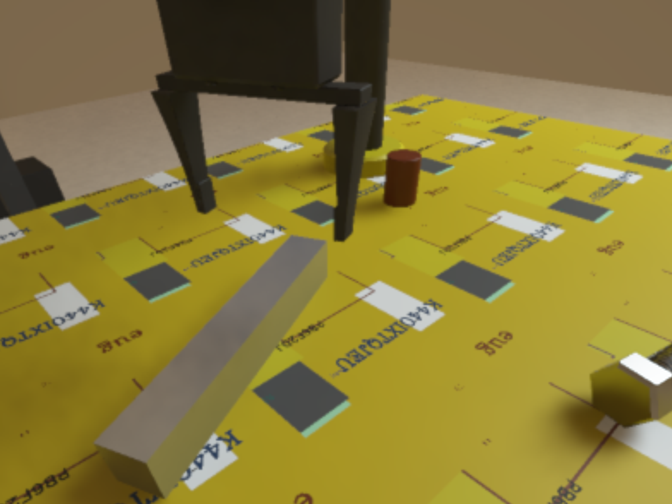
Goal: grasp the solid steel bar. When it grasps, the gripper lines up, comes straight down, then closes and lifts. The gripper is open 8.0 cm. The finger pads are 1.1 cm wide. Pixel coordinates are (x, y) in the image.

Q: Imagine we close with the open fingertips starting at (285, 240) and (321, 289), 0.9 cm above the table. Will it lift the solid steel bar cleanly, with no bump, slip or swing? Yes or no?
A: No
